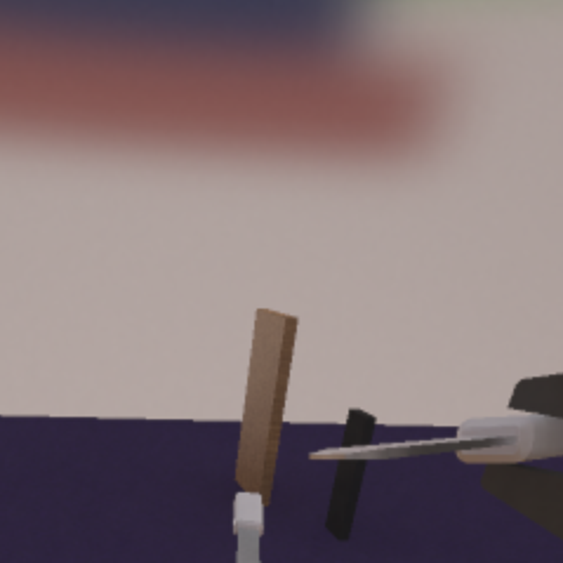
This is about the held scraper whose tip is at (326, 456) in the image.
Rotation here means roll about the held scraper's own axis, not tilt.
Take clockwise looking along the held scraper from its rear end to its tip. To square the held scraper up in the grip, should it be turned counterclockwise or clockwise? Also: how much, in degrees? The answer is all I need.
Counterclockwise, 14°
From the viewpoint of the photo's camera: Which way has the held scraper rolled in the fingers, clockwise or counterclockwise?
Counterclockwise
